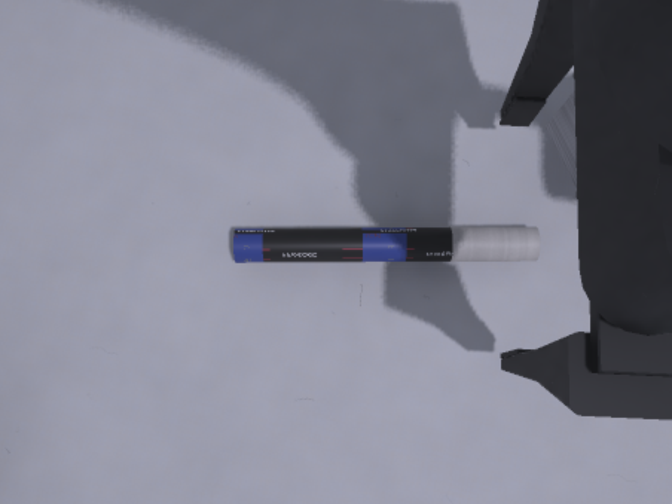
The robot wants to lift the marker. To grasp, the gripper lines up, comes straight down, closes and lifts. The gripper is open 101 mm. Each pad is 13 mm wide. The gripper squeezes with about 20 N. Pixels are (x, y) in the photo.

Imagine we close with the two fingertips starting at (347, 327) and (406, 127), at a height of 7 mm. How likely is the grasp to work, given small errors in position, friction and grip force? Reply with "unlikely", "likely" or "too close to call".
too close to call
